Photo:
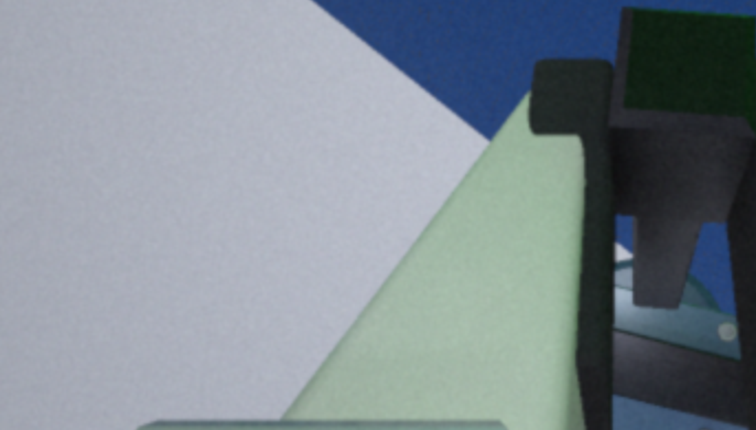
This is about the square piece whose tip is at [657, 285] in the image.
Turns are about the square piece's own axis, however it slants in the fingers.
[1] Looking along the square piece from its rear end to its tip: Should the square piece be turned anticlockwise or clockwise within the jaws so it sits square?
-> anticlockwise
